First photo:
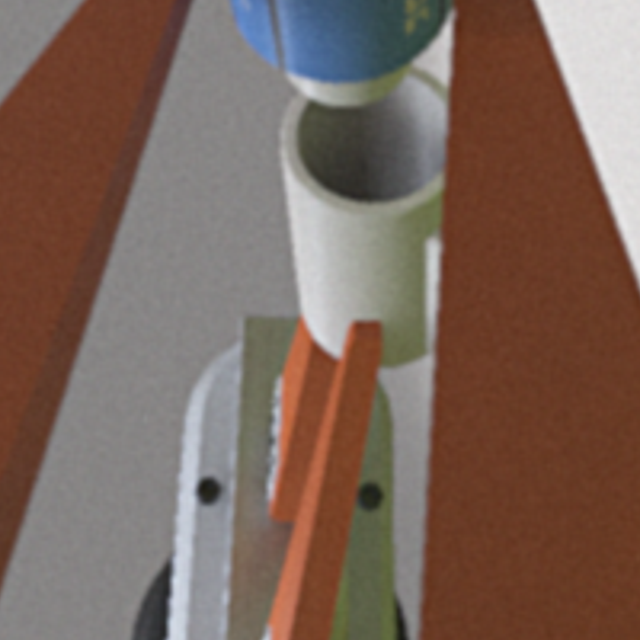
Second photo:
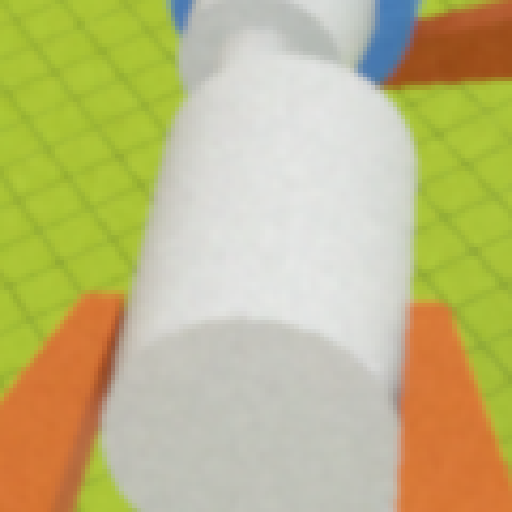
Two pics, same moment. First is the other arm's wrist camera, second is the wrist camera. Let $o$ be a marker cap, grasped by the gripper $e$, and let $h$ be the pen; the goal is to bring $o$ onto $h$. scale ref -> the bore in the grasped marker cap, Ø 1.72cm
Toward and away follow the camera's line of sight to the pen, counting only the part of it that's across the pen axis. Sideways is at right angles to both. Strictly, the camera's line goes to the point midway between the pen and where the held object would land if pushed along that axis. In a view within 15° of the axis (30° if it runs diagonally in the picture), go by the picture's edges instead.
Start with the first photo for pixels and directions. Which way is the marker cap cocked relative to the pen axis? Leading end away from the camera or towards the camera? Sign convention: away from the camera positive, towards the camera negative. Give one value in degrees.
7
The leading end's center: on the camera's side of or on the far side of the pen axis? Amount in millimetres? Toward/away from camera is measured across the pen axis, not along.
Camera's side, 5 mm
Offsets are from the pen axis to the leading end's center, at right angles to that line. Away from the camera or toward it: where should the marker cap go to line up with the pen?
Away from it
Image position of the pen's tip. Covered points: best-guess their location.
(351,81)
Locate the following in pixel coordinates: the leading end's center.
(374,134)
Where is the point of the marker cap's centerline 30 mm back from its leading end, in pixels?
(380,264)
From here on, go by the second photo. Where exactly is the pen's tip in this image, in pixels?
(240,116)
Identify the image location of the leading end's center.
(290,167)
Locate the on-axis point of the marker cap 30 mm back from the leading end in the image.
(260,379)
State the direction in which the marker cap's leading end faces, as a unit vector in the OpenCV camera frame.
[0.04, -0.58, 0.81]
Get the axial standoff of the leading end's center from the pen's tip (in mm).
3 mm
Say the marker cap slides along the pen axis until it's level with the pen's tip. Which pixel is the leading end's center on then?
(298,146)
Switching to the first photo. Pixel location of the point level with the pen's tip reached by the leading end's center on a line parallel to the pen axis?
(373,120)
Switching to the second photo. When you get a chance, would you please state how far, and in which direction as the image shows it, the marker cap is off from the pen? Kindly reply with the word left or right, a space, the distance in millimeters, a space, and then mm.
right 5 mm
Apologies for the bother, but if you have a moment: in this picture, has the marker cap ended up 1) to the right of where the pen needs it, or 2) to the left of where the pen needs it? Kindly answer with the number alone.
1
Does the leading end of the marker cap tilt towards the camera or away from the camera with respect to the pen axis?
Away
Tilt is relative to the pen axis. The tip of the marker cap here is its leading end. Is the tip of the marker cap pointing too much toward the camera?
No
